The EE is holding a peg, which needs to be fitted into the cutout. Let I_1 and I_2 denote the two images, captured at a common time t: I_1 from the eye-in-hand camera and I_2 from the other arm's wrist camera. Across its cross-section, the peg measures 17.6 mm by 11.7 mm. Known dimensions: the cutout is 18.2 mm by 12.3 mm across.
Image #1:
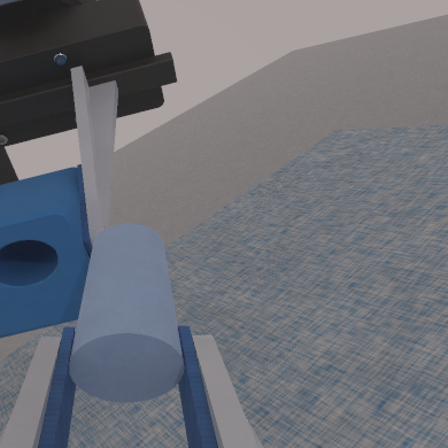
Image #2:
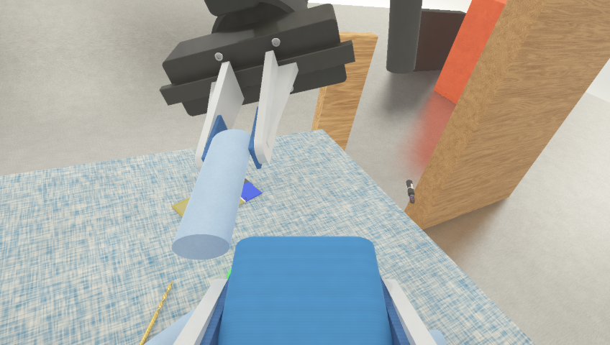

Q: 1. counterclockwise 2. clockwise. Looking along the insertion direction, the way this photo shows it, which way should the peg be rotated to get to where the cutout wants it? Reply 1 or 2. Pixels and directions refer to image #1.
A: 1

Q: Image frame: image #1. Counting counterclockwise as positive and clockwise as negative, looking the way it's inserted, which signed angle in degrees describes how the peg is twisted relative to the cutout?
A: -14°

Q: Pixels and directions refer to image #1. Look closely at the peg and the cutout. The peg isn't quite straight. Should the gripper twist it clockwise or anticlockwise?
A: anticlockwise

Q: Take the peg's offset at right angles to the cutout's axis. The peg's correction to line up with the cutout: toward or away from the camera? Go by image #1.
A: Away

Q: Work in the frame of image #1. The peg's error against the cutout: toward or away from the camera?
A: Toward

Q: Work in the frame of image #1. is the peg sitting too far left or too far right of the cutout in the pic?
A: too far right
